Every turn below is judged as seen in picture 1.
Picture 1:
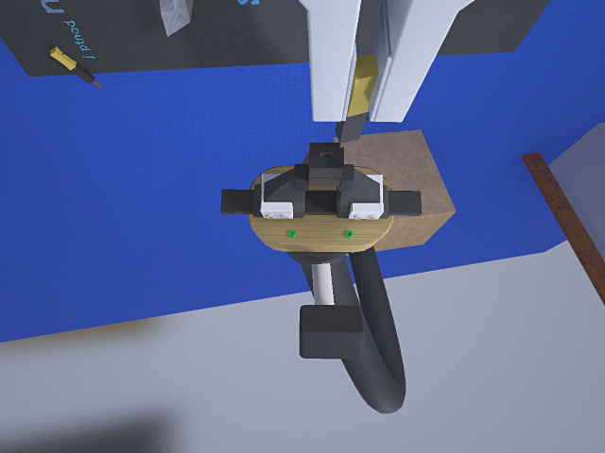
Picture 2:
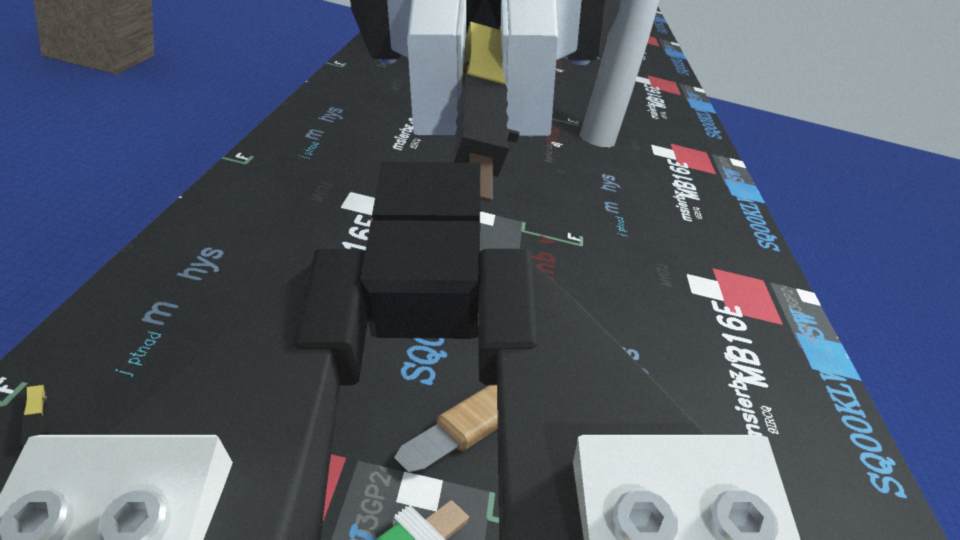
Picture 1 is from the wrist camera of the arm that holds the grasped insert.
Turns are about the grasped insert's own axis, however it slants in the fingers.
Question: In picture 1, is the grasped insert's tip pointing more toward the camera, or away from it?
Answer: Away
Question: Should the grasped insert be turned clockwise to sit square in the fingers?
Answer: Yes
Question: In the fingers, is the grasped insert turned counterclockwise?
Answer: Yes
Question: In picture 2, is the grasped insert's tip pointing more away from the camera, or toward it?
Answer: Toward
